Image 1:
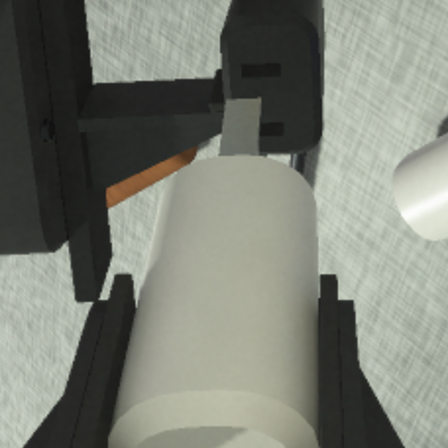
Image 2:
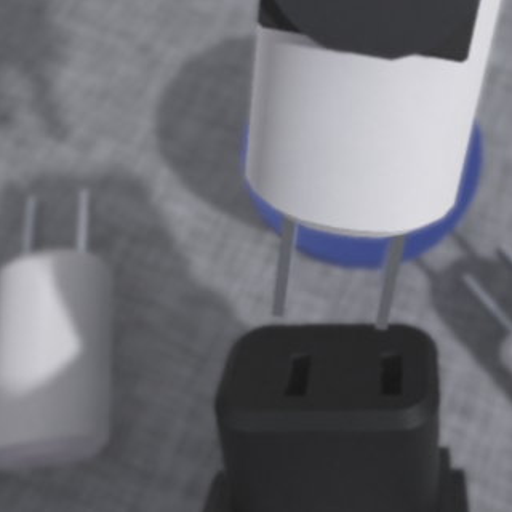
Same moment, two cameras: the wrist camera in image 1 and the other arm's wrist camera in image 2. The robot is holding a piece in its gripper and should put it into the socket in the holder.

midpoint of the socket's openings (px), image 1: [262, 100]
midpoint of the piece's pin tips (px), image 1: [247, 129]
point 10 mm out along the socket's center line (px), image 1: [258, 126]
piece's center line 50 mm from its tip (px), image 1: [221, 385]
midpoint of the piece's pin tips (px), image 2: [331, 308]
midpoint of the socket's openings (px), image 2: [344, 373]
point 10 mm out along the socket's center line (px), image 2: [341, 316]
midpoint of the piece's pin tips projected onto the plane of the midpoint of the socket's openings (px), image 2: [336, 383]
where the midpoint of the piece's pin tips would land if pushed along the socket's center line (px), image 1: [253, 95]

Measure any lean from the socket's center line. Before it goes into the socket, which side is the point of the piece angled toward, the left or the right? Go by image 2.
It's angled toward the left.

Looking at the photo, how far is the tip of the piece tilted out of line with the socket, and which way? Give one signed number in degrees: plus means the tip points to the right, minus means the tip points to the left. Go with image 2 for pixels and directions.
-10.0°

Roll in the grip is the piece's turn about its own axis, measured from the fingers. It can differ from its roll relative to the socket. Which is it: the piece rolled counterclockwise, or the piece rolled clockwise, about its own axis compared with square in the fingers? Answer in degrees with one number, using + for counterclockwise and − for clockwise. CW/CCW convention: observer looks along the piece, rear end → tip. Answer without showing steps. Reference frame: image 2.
3.5

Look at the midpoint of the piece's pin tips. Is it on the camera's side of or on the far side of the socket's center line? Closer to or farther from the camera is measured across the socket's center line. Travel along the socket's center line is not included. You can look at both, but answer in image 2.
camera's side

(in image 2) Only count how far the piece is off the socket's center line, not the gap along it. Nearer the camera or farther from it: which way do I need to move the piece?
Farther from it.

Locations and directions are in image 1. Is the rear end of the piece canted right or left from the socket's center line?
right
